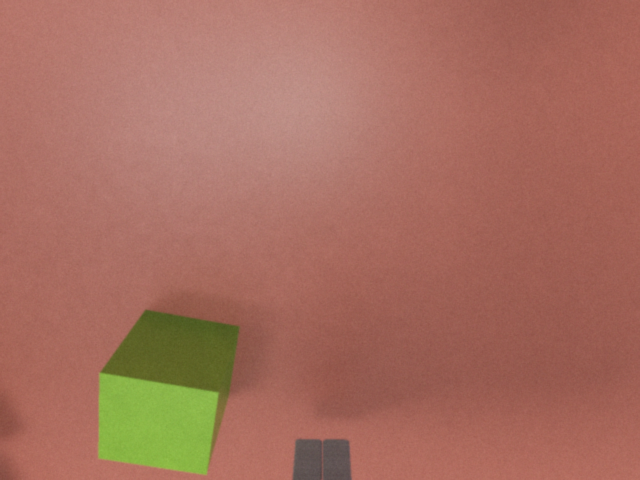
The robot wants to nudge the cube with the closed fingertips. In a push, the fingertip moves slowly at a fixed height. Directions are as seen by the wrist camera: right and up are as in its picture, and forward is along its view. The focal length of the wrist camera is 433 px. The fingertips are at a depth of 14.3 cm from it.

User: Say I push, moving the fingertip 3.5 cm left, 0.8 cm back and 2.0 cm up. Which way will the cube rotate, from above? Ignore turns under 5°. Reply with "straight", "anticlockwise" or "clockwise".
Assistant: straight
